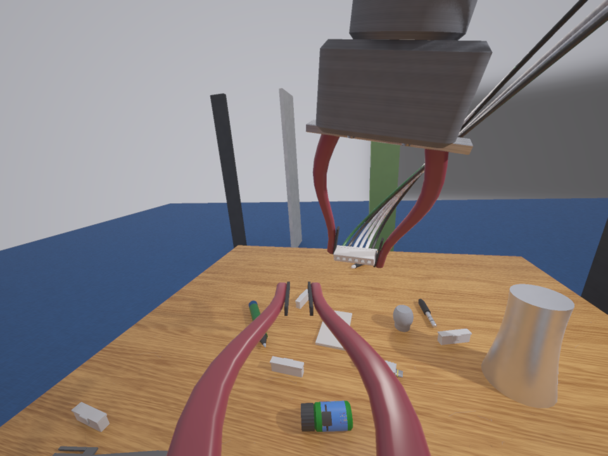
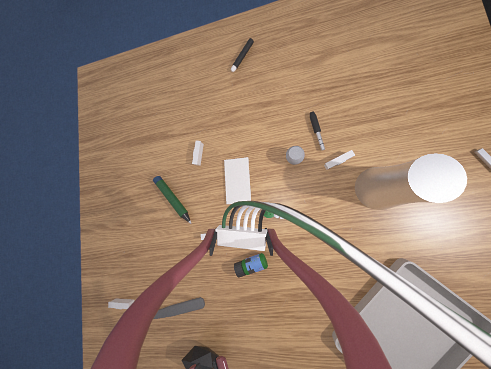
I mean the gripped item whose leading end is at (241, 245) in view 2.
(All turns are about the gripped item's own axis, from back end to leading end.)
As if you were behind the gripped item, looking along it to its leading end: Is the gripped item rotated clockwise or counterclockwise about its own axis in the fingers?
clockwise
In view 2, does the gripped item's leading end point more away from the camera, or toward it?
away
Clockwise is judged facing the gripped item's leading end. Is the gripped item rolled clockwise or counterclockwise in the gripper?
counterclockwise
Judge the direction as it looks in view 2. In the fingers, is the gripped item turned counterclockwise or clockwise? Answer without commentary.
clockwise
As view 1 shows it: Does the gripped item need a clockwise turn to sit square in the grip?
yes
